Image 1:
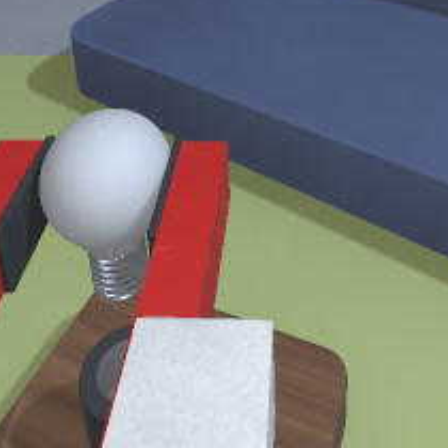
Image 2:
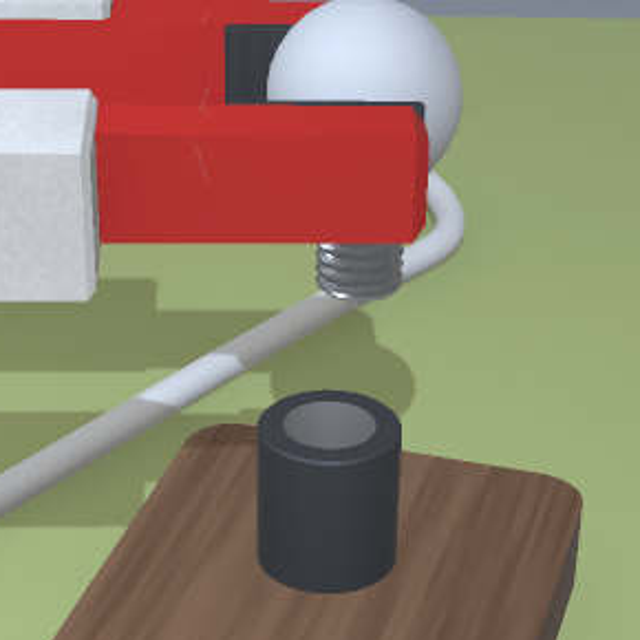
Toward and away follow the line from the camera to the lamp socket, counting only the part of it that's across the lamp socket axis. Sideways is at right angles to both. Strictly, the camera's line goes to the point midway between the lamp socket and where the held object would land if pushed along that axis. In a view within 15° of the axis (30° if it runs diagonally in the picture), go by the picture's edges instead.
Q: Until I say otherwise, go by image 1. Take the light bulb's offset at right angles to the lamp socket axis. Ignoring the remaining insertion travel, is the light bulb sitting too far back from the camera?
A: Yes.
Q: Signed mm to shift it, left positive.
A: 1.3 mm
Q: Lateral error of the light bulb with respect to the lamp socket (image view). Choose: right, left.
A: Right
